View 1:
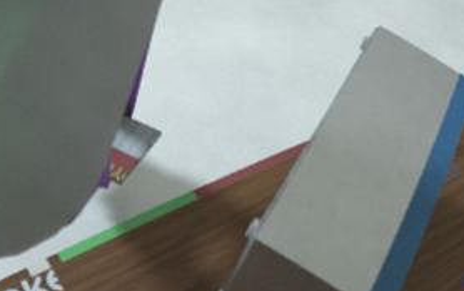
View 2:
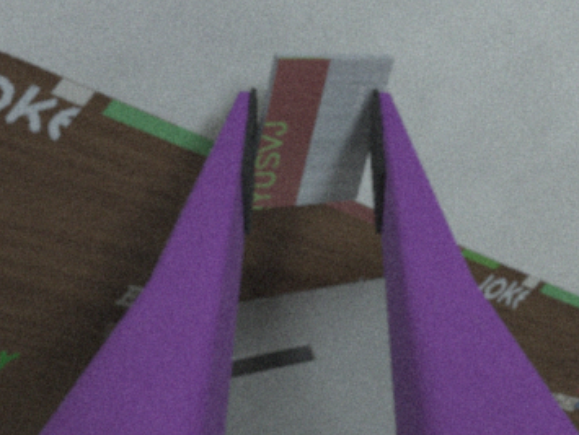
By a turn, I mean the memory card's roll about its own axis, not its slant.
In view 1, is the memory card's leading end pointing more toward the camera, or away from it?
toward
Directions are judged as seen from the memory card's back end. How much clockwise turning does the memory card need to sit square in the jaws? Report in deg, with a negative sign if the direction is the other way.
24
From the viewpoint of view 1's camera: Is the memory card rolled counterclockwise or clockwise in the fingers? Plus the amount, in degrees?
clockwise, 24 deg
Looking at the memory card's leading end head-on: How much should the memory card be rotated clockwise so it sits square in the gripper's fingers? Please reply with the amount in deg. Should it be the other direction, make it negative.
-24
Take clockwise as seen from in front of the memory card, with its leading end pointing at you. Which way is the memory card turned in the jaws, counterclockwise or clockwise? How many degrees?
clockwise, 24 deg
